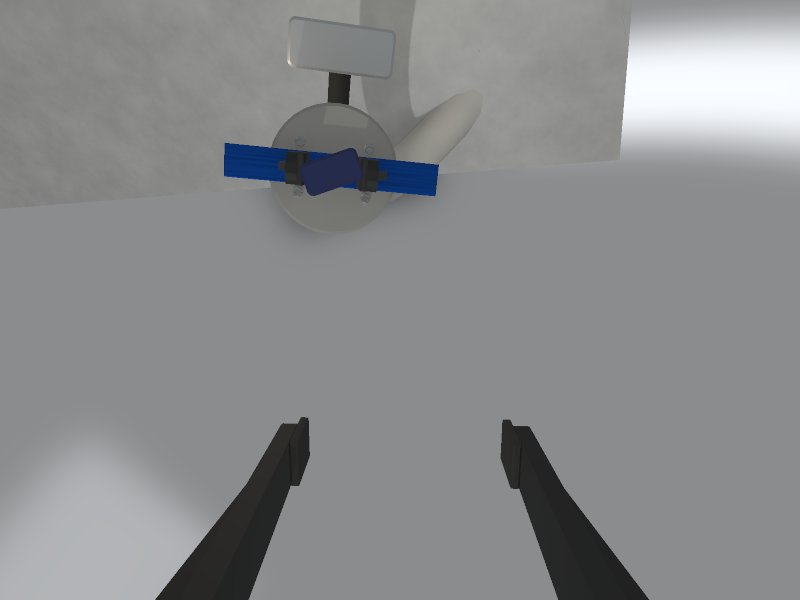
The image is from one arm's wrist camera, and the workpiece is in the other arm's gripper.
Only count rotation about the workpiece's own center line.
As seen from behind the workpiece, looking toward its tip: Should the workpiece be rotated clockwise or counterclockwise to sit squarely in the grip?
counterclockwise
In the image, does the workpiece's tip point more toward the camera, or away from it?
toward
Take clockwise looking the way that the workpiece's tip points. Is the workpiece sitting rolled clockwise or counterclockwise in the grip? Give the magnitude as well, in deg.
24 degrees clockwise
